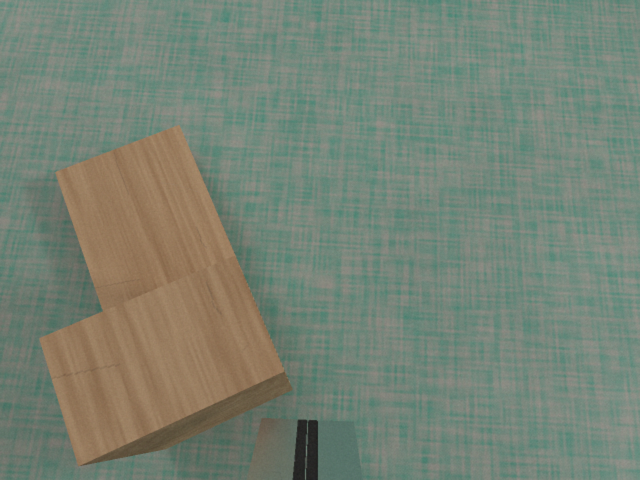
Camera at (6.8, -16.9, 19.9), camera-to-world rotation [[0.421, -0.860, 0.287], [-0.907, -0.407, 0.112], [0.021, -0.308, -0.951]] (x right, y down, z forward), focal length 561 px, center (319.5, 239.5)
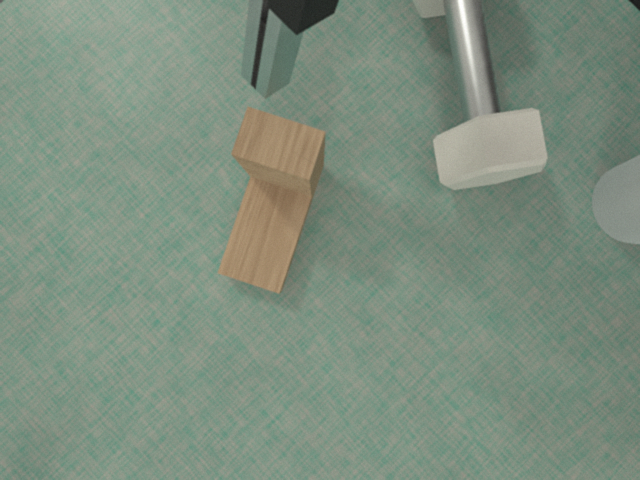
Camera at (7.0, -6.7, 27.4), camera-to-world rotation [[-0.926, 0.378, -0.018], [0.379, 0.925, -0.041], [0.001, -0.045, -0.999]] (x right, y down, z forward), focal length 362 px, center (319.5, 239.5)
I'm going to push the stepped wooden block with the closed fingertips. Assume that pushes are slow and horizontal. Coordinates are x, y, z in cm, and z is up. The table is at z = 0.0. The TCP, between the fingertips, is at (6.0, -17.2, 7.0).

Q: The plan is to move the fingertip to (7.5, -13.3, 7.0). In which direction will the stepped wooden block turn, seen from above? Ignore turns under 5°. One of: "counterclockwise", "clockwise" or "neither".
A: neither

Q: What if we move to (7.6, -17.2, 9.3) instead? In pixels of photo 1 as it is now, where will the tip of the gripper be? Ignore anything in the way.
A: (342, 388)

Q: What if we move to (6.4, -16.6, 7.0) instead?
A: (286, 432)

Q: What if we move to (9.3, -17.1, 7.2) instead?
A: (363, 320)

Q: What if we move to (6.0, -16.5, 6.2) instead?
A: (278, 446)
